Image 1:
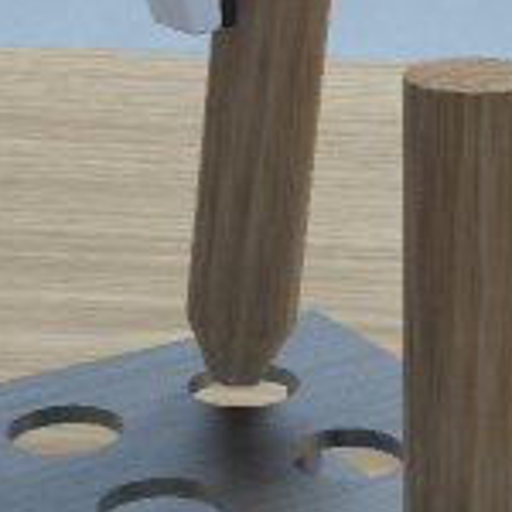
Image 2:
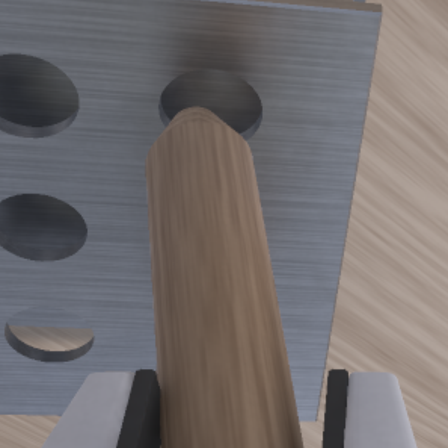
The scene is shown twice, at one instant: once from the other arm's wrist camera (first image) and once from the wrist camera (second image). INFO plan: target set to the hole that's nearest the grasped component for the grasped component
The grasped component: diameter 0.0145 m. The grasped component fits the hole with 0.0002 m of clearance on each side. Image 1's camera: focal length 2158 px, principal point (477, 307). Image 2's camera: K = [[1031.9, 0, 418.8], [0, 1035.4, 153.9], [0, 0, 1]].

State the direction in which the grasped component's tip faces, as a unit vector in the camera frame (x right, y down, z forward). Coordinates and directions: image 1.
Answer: [-0.12, 0.96, 0.27]
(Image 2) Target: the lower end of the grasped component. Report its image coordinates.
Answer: (195, 124)
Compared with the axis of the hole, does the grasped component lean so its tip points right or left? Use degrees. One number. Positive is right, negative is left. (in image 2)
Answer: -8
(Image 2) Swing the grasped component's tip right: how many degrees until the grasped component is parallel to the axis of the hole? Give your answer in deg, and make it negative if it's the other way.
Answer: 8
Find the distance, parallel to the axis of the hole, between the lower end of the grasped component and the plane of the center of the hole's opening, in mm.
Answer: 1.6 mm
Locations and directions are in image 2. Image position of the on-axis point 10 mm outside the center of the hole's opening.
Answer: (206, 156)
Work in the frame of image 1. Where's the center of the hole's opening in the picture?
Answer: (244, 384)
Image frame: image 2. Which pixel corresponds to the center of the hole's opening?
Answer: (211, 110)
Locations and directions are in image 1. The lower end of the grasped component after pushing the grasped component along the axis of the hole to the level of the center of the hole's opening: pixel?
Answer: (235, 391)
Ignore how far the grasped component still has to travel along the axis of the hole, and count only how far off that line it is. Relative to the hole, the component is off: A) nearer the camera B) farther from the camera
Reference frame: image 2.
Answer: B
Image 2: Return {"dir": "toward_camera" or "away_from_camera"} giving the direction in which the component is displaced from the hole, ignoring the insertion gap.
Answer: {"dir": "away_from_camera"}
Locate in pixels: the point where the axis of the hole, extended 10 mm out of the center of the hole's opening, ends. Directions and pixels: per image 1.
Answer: (242, 314)
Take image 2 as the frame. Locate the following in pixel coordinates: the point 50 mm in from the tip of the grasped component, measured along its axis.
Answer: (228, 411)
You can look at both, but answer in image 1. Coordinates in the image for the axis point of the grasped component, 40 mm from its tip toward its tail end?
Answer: (265, 79)
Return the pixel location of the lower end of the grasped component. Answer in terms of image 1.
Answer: (235, 380)
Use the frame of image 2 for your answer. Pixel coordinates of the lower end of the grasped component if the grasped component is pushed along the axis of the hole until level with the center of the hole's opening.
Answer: (195, 117)
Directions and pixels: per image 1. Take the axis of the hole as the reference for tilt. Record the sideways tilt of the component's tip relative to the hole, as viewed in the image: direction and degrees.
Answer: Left, 7°
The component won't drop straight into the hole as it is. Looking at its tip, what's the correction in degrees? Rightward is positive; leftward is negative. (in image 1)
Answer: +7°
